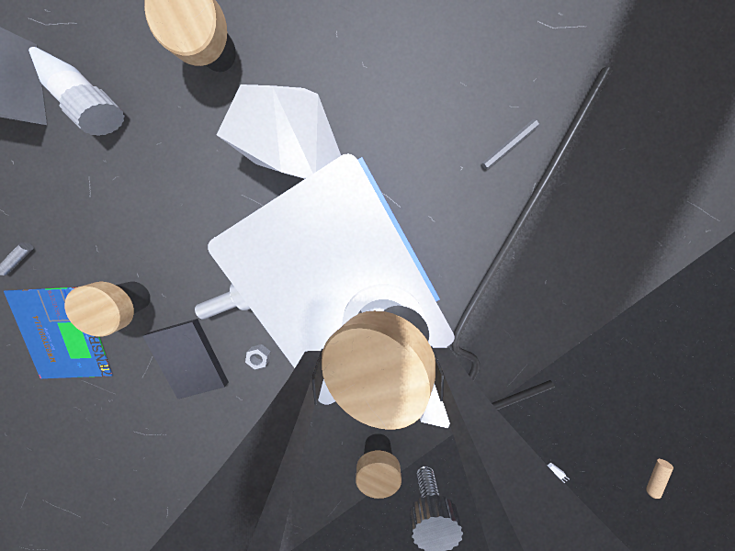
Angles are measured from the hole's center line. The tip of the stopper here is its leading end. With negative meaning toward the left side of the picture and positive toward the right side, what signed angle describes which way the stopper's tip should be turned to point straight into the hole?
-22°
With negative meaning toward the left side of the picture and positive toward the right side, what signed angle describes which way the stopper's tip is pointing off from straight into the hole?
+22°
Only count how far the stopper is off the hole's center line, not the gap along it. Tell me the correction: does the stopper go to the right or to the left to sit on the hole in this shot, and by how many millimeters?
To the left, 7.4 millimeters
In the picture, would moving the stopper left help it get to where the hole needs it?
Yes
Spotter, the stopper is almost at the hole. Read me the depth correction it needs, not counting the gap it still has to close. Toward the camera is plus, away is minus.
-1.3 mm
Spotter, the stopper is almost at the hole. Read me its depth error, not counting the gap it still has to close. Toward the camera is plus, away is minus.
+1.3 mm
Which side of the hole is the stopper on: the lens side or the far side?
the lens side
